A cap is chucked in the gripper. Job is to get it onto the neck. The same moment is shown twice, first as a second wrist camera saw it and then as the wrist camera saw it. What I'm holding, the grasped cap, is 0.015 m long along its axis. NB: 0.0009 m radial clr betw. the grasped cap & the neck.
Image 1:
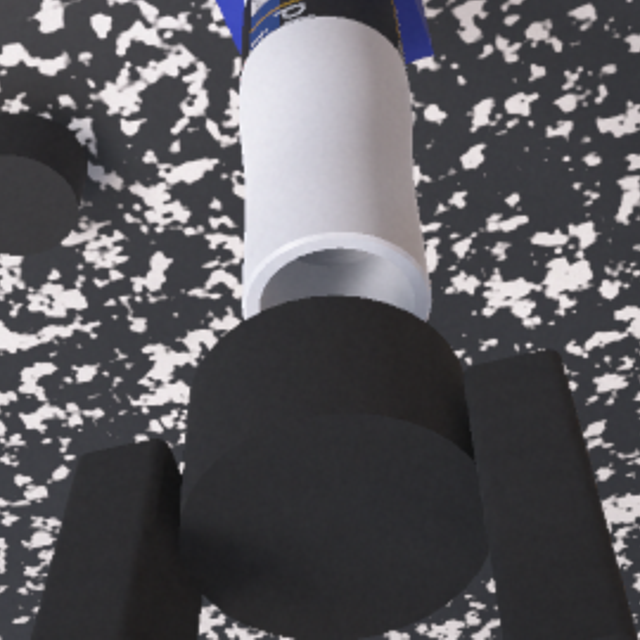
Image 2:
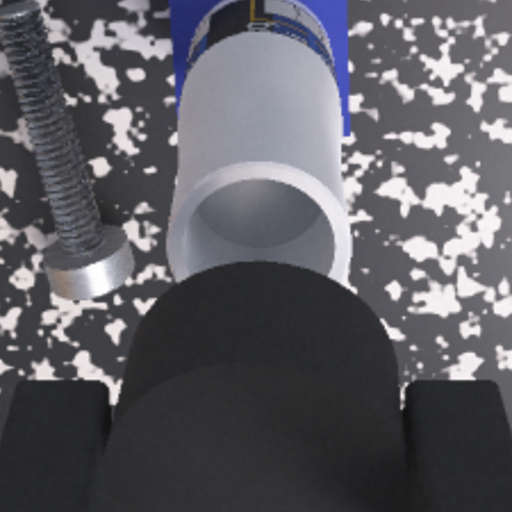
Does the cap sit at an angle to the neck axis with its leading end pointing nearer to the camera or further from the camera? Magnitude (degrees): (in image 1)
further, 5°
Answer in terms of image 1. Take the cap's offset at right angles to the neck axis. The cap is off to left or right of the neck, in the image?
Left
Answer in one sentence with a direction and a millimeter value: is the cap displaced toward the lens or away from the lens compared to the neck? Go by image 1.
It is displaced 4.4 mm toward the lens.
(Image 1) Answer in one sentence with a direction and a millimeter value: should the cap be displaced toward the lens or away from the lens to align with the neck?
It should be displaced 4.4 mm away from the lens.
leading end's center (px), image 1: (328, 405)
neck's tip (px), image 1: (337, 307)
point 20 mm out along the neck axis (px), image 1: (346, 455)
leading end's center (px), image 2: (262, 373)
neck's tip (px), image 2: (259, 248)
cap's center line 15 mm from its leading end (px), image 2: (254, 486)
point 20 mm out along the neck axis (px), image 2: (258, 348)
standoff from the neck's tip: 17.5 mm
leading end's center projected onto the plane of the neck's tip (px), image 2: (262, 283)
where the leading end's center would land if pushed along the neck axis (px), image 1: (322, 279)
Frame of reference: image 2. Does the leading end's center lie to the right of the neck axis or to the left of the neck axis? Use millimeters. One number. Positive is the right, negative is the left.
0.4
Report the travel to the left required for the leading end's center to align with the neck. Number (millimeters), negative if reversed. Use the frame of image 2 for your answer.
0.4
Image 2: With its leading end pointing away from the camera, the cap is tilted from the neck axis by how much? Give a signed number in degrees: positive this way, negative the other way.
-5
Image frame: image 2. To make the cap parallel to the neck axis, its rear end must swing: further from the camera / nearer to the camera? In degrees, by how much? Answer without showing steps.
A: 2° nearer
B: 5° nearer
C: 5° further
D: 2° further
B
